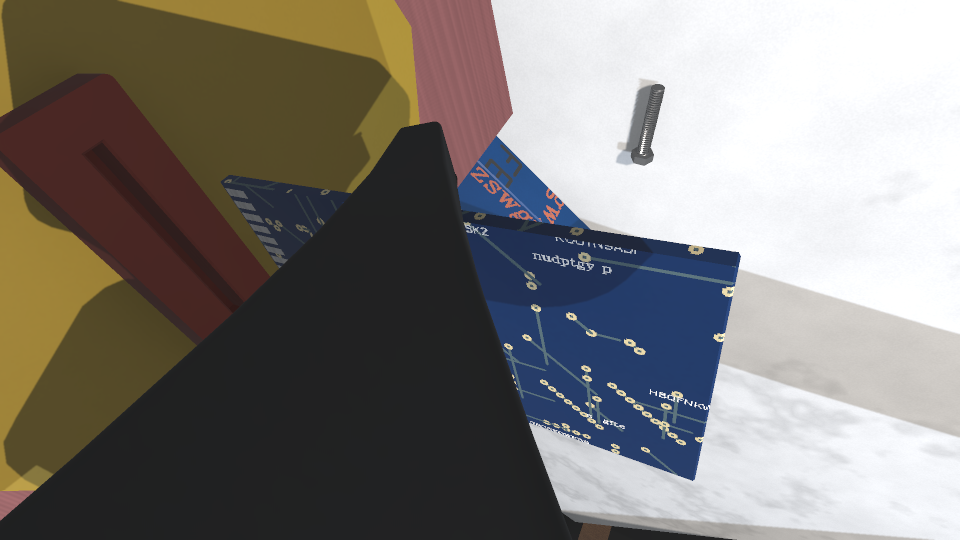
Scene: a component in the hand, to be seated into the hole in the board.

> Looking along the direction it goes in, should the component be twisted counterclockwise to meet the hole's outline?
Yes.
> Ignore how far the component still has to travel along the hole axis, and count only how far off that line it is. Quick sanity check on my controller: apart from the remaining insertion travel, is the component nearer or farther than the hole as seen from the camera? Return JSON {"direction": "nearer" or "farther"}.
{"direction": "farther"}
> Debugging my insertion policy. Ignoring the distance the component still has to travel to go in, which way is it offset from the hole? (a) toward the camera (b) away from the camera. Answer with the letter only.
b
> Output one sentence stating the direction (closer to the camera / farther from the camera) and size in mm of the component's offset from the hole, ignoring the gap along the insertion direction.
The component is 4 mm farther from the camera.
